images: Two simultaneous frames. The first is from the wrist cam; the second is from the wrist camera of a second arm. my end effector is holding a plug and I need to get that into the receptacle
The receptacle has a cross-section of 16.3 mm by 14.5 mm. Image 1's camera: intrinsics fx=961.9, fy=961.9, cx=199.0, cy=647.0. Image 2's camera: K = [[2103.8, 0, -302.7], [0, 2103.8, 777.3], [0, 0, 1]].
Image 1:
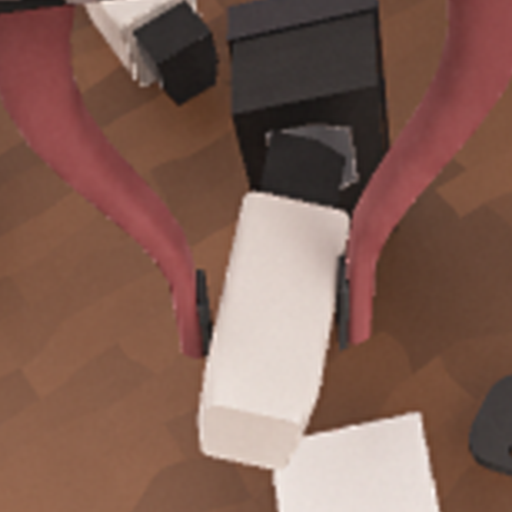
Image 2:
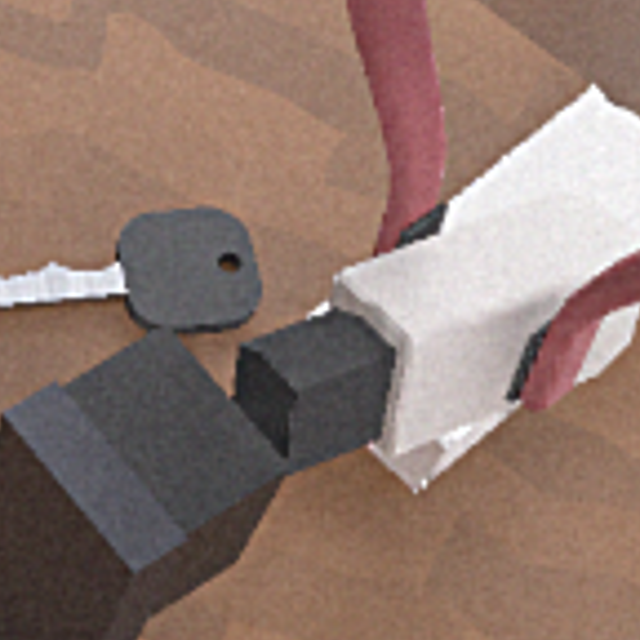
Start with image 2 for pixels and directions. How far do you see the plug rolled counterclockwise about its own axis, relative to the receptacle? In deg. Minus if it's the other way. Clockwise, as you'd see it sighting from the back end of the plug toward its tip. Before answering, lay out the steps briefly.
Across its tip, its midline runs from [233, 375] to [289, 435]
Matched to the receptacle, that would run from [236, 364] to [286, 446]
So it's rolled about 19° clockwise
=> -19
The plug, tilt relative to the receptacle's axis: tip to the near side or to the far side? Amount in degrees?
2° to the far side
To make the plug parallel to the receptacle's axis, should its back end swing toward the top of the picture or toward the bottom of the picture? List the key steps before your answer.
Tip at [261, 405]
50 mm back along its center line: [573, 284]
If it were straight, that would be at [538, 230]
The difference has a component of 64.1 px toward the bottom of the picture
At about 7.18 px/mm, that's 64.1 / 7.18 = 8.9 mm
Its back end leans asin(8.9 / 50) = 10° that way, so its tip points toward the top of the picture
=> up
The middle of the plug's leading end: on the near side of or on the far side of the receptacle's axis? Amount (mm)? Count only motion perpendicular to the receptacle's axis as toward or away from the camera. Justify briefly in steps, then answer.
Image 2: tip at [261, 405], receptacle at [202, 446]
Image 1: tip at [303, 170], receptacle at [313, 162]
Let g be the gap along the axis, d the offset away from image 2's camera, and s the offset downward in image 2
s ≈ -0.5 mm
In image 2 it looks 9.3 mm out along the axis: 0.89 g - 0.46 d = 9.3
In image 1 it looks 1.1 mm out along the axis: 0.68 g + 0.67 d + 0.3 s = 1.1
Solving: g = 7.5 mm, d = -5.7 mm
=> 5.7 mm to the near side
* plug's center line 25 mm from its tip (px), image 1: [279, 285]
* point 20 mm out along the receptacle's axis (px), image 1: [315, 246]
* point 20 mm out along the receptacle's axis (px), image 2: [314, 375]
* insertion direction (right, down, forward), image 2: [-0.83, 0.52, -0.20]
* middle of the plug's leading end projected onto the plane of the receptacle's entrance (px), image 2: [217, 432]
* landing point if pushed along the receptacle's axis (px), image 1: [302, 139]
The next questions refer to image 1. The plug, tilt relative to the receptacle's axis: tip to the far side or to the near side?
near side
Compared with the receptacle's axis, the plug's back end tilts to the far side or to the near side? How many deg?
3° to the far side
